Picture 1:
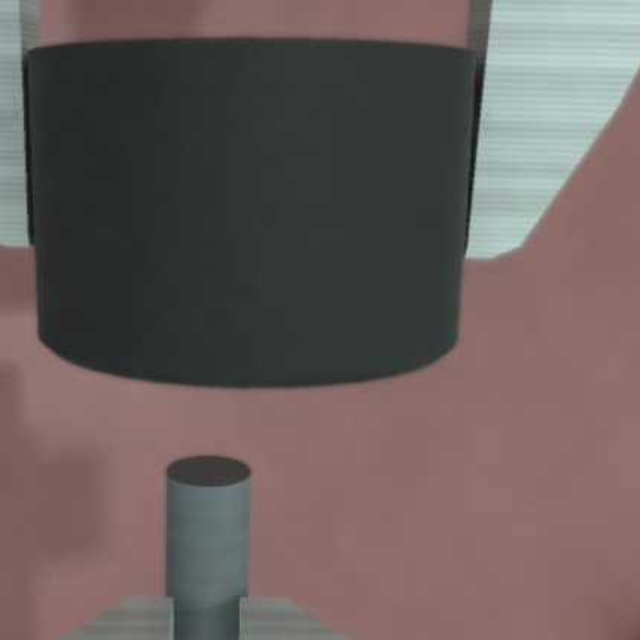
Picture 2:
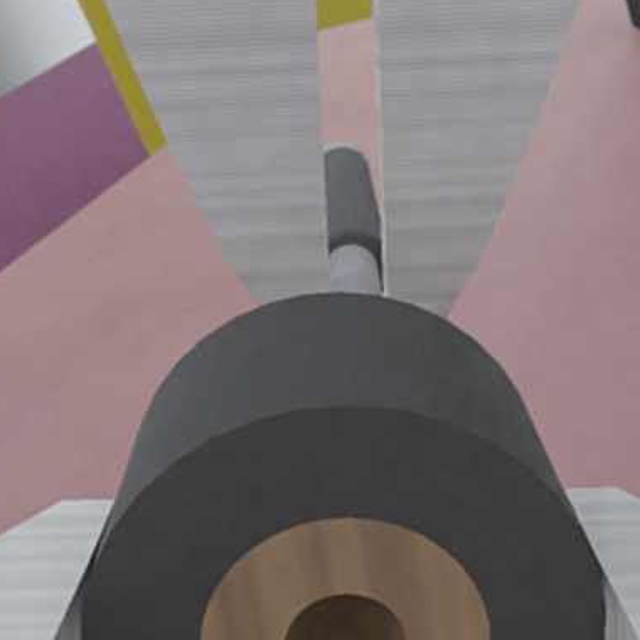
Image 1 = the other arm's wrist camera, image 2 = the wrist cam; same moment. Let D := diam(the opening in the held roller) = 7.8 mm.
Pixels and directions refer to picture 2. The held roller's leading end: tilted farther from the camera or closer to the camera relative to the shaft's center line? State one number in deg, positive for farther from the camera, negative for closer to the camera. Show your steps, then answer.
If it were straight, the held roller would be seen about 26° from end-on
It's seen about 28° from end-on
Its rear end leans 28 - 26 = 2° farther from the camera, so its leading end points closer to the camera
So: -2

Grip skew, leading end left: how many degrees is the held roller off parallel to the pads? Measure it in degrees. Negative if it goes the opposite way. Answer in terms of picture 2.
1

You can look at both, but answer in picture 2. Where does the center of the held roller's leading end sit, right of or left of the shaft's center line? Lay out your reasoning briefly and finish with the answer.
Leading end at [336, 480], shaft at [366, 424]
Gap along the axis ≈ 11.6 mm
Pushed straight on, it lands at [335, 423]
Its miss has a component of 31.4 px left
Scale that way ≈ 10.81 px/mm
Offset = 31.4 / 10.81 = 2.9 mm
So: Left

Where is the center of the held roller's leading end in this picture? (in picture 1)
[246, 337]

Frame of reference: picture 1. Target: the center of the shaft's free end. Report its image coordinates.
[208, 470]

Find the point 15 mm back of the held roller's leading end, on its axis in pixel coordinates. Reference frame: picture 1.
[248, 148]

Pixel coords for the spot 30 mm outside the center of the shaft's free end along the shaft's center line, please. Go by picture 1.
[213, 103]

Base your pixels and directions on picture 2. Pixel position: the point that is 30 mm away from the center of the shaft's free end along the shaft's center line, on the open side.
[384, 608]

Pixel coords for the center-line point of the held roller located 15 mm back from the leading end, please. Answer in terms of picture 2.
[342, 585]

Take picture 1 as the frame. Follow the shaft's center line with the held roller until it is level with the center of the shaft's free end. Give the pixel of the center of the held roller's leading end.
[243, 471]
